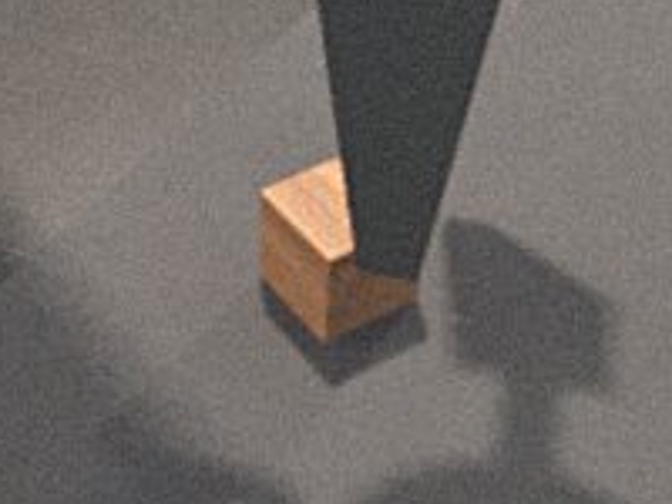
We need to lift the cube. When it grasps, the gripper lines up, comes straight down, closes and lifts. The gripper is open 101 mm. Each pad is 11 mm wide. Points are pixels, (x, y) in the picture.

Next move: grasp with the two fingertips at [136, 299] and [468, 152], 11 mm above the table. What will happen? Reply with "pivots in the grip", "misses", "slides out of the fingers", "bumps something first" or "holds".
holds
